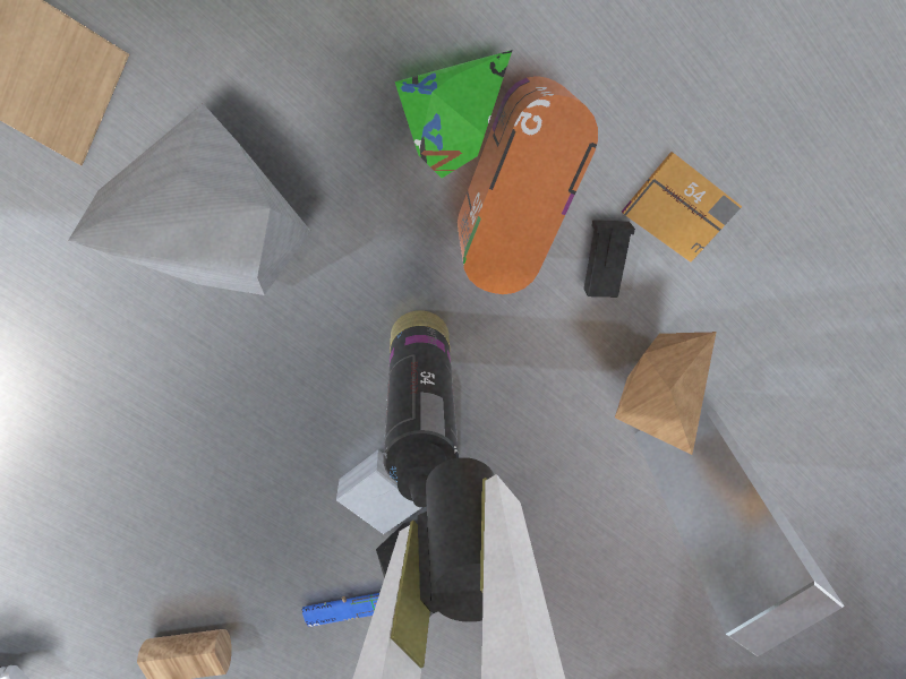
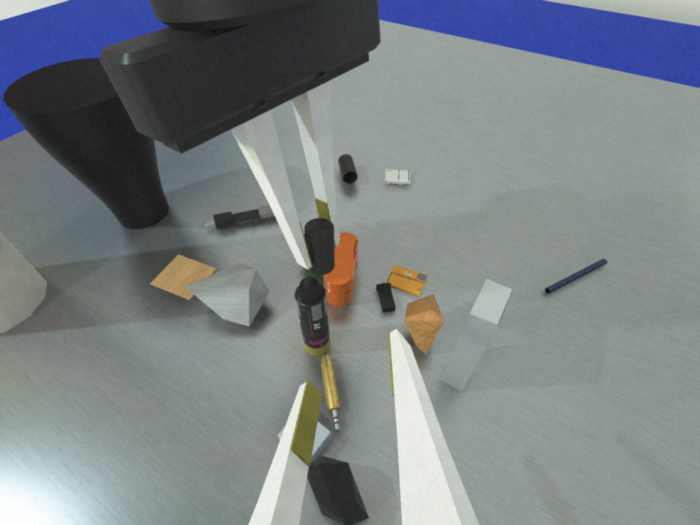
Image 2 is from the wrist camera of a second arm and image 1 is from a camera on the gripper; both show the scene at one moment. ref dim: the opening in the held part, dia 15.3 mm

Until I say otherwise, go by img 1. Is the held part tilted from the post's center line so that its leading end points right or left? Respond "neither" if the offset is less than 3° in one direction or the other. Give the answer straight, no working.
neither

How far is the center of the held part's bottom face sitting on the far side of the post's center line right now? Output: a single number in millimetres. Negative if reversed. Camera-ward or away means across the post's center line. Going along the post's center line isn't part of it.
-7.3

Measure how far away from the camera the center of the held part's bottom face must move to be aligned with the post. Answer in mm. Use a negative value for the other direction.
7.3
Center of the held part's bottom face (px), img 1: [460, 484]
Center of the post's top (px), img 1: [421, 501]
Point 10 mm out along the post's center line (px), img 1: [422, 531]
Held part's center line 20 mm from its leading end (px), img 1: [468, 546]
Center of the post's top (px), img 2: [308, 278]
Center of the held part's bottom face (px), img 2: [321, 265]
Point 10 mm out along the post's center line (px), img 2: [306, 268]
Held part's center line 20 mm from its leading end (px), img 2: [320, 243]
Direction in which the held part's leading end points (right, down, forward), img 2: [-0.02, 0.66, 0.75]
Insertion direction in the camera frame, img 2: [0.00, 0.65, 0.76]
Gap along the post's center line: 2.4 mm
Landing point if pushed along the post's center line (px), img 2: [321, 267]
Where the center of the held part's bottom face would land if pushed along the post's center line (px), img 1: [460, 477]
